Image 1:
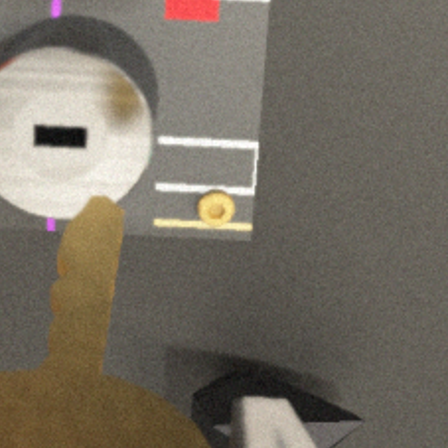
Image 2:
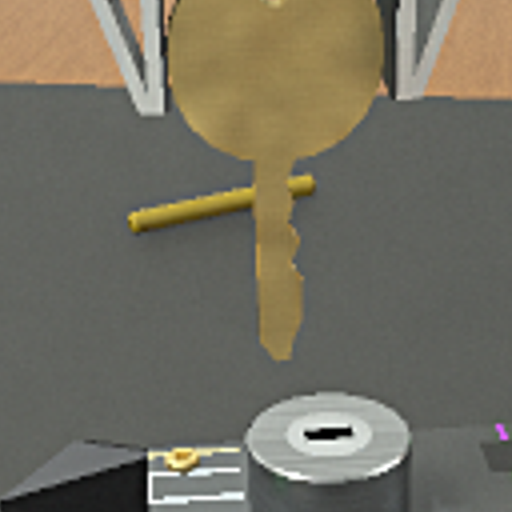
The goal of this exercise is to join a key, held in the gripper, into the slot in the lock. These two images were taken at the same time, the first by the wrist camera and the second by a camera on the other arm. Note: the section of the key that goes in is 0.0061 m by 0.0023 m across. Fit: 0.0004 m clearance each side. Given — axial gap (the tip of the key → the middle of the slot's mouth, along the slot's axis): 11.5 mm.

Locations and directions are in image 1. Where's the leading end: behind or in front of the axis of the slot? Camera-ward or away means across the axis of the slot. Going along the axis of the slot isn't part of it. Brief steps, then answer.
Image 1: leading end at (99, 204), slot at (60, 136)
Image 2: leading end at (281, 356), slot at (328, 434)
Let g be the gap along the axis, d the offset away from image 1's camera, and s the offset to the right in image 1
s ≈ 6.7 mm
In image 1 it looks 5.8 mm out along the axis: 0.45 g + 0.89 d - 0.06 s = 5.8
In image 2 it looks 10.8 mm out along the axis: 0.85 g + 0.52 d + 0.05 s = 10.8
Solving: g = 11.7 mm, d = 1.1 mm
=> Behind

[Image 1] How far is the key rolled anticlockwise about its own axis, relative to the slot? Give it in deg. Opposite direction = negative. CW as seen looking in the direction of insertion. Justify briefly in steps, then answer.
Across its leading end, its midline runs from (91, 204) to (107, 205)
Matched to the slot, that would run from (91, 204) to (107, 205)
So it's rolled about 0°
=> 0
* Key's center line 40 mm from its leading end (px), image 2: (275, 70)
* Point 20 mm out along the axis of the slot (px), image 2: (328, 307)
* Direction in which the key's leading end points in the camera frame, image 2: [0.03, 0.83, 0.56]
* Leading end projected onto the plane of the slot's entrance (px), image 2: (283, 427)
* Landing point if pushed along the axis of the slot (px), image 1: (109, 158)

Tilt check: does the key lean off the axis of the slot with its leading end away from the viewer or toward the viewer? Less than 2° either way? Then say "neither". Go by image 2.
neither
